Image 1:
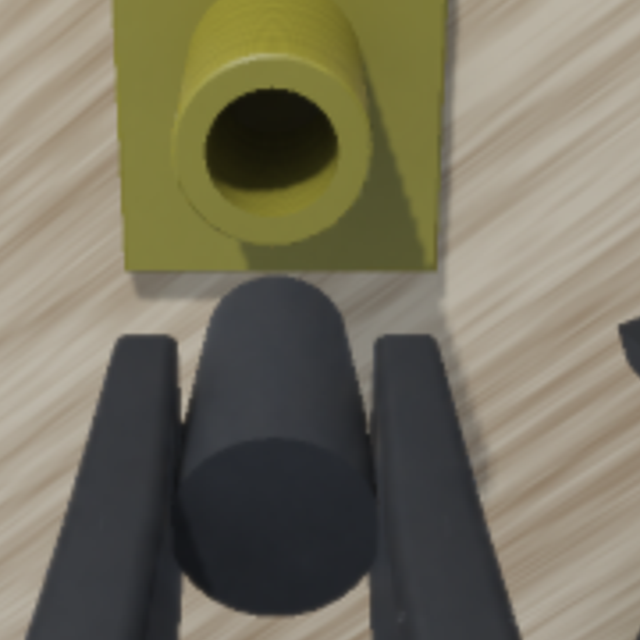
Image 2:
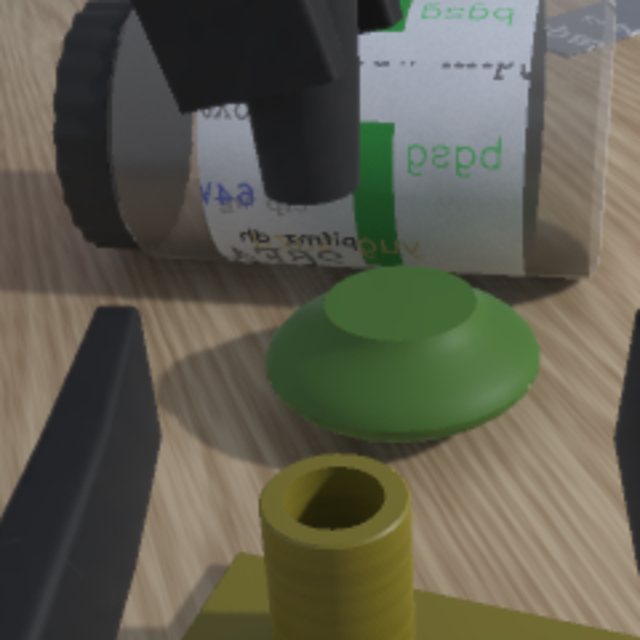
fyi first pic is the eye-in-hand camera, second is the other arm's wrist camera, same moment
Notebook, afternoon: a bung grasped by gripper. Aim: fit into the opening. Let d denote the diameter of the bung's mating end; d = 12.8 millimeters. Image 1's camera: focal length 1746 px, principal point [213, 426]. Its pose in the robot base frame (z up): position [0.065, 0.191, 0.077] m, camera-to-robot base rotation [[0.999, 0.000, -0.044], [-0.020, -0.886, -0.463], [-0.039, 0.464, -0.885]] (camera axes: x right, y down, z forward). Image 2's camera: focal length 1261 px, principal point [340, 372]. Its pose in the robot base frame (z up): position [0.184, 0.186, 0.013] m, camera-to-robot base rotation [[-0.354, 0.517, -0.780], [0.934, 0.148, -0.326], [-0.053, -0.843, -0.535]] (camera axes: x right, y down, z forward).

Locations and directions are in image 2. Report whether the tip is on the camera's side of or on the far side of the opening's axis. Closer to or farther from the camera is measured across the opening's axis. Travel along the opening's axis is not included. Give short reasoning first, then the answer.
Image 2: tip at [311, 185], opening at [334, 497]
Image 1: tip at [276, 339], opening at [271, 153]
Let g be the gap along the axis, d the offset away from image 2's camera, and s the offset to the right in image 2
s ≈ 0.0 mm
In image 2 it looks 35.0 mm out along the axis: 0.79 g + 0.62 d = 35.0
In image 1 it looks 0.7 mm across the axis (right is positive): -0.9 d - 0.43 s = 0.7
Solving: g = 44.9 mm, d = -0.8 mm
Answer: Camera's side

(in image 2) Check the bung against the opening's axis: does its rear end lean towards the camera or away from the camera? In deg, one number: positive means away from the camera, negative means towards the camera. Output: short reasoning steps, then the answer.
If it were straight, the bung would be seen about 66° from end-on
It's seen about 67° from end-on
Its rear end leans 67 - 66 = 1° away from the camera, so its tip points towards the camera
Answer: 1
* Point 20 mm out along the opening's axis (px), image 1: [269, 225]
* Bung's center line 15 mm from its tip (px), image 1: [275, 435]
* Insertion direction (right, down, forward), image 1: [0.04, -0.46, 0.89]
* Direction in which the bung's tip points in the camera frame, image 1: [0.03, -0.49, 0.87]
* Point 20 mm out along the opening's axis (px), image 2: [325, 369]
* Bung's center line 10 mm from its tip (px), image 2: [303, 100]
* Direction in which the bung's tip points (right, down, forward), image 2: [0.08, 0.84, 0.53]
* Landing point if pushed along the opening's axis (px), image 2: [334, 501]
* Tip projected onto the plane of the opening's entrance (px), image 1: [279, 150]

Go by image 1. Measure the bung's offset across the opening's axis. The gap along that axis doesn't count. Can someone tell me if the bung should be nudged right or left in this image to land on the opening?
It should be nudged left.

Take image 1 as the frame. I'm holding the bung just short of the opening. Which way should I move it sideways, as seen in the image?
Left.
